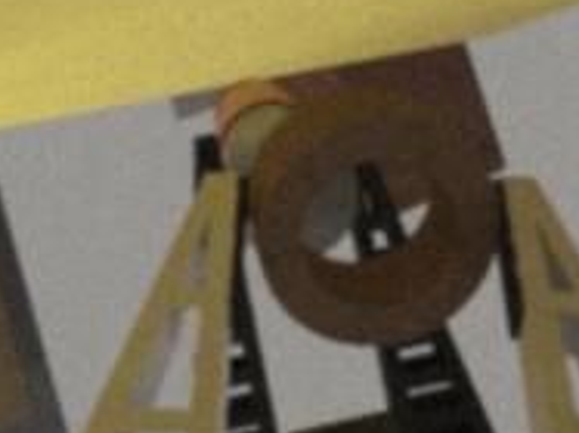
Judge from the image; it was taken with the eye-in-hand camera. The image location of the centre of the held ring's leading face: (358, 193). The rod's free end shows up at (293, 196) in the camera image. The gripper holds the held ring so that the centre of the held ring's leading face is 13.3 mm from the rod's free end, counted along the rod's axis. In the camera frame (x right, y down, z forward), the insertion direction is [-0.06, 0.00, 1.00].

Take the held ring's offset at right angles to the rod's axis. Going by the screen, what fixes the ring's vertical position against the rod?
Bring it lower
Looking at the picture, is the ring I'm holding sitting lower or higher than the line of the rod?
higher
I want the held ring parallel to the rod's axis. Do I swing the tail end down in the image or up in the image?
up
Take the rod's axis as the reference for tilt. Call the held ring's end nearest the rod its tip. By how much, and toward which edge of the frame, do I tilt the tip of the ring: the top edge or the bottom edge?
15° toward the bottom edge
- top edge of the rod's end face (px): (293, 131)
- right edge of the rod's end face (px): (358, 195)
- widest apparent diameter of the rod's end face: 130 px
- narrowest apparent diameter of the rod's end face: 128 px
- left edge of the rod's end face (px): (228, 197)
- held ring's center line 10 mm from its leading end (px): (375, 224)
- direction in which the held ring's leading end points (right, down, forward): [-0.15, -0.25, 0.96]
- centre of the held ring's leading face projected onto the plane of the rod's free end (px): (346, 180)
